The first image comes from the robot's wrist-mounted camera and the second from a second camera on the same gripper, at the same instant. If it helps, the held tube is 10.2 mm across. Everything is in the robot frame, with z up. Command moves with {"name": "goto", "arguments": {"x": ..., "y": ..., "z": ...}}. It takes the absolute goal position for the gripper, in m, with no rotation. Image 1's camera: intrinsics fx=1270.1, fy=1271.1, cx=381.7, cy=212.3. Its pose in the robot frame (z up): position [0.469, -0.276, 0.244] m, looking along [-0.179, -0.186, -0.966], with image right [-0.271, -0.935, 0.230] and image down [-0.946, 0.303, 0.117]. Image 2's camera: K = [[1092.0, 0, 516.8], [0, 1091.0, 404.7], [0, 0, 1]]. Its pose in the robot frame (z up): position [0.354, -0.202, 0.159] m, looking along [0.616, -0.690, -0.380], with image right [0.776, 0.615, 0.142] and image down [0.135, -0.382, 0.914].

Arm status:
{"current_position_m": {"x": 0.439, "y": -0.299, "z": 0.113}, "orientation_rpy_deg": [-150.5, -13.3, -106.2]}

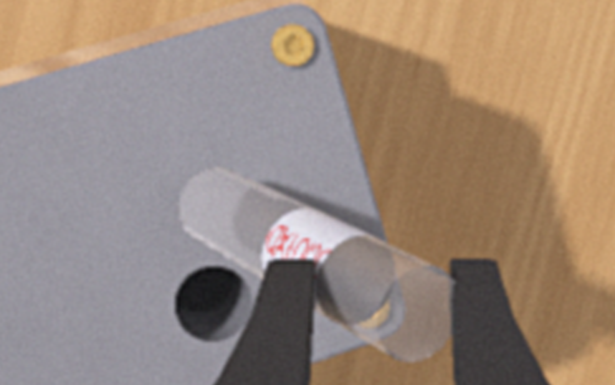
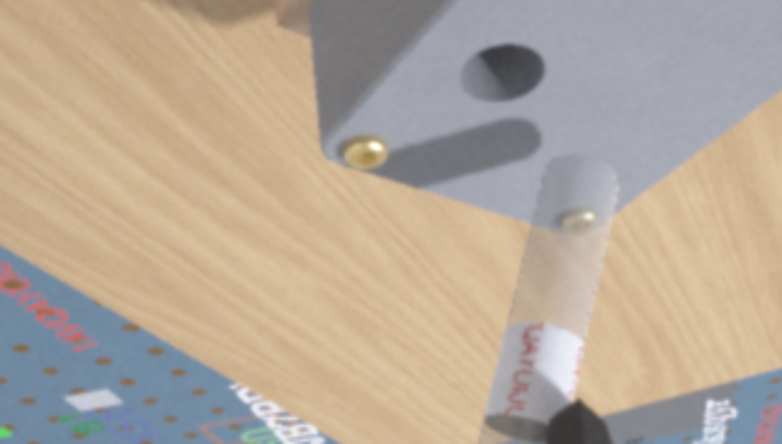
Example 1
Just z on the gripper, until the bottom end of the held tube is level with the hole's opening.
{"name": "goto", "arguments": {"x": 0.439, "y": -0.299, "z": 0.105}}
